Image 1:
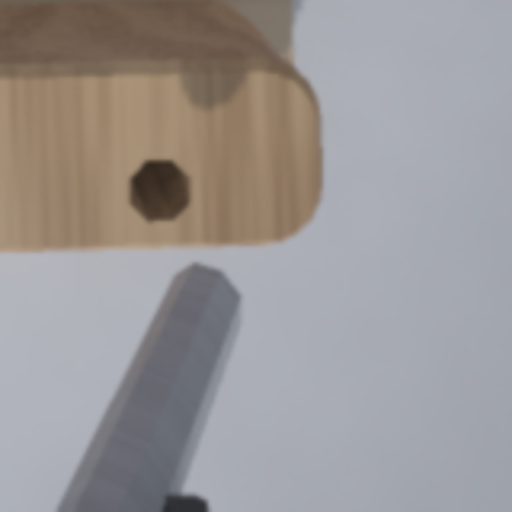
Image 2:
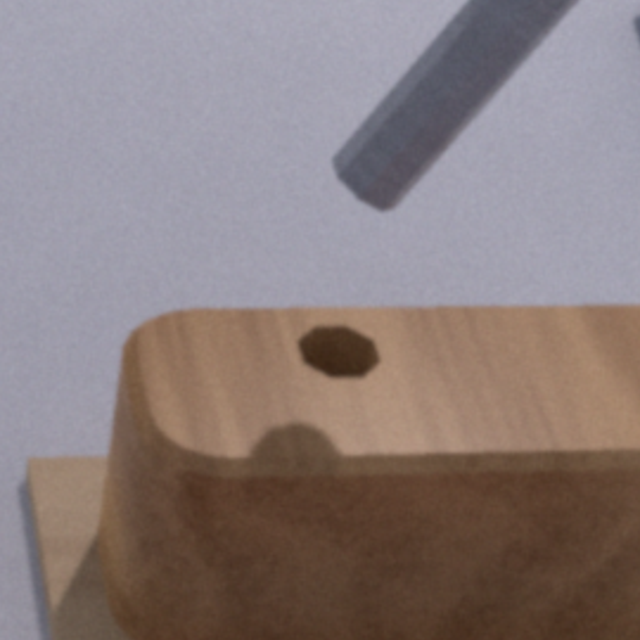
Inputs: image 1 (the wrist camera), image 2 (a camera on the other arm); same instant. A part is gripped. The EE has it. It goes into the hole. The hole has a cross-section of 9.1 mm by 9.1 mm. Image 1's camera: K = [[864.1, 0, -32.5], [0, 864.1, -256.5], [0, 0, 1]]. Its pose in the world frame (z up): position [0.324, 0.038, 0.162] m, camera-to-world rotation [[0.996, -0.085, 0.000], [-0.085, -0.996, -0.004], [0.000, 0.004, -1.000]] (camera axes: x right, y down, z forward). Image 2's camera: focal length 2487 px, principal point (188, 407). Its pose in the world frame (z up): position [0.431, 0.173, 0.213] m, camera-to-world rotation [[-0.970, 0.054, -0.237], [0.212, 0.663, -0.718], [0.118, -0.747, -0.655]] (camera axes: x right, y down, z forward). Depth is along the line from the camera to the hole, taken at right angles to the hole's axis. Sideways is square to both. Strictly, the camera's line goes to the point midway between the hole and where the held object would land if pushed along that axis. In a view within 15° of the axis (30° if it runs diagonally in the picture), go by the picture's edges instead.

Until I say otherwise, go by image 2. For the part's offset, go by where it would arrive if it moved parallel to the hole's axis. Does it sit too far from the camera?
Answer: Yes.
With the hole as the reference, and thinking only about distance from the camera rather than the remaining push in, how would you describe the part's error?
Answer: Further from the camera than the target
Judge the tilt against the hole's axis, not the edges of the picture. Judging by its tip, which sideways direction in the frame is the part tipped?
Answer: Left
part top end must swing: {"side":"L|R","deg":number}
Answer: {"side":"L","deg":28}
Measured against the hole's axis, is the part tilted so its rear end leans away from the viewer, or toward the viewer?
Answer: Away
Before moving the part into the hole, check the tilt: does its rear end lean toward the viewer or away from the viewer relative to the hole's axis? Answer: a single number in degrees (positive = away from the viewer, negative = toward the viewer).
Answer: 11
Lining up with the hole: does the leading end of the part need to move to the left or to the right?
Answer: Right
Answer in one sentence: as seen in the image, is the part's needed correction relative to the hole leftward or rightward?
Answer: Its needed correction is rightward.
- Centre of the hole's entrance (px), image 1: (159, 190)
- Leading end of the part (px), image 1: (207, 298)
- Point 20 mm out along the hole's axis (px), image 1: (195, 273)
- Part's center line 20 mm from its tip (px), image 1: (158, 414)
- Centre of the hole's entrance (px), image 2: (338, 351)
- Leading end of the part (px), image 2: (362, 184)
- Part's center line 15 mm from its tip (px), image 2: (450, 83)
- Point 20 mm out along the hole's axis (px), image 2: (367, 212)
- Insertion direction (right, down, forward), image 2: [-0.12, 0.75, 0.65]
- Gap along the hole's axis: 22.7 mm
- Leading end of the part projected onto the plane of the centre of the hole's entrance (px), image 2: (330, 344)
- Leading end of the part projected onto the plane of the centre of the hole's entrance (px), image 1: (165, 199)
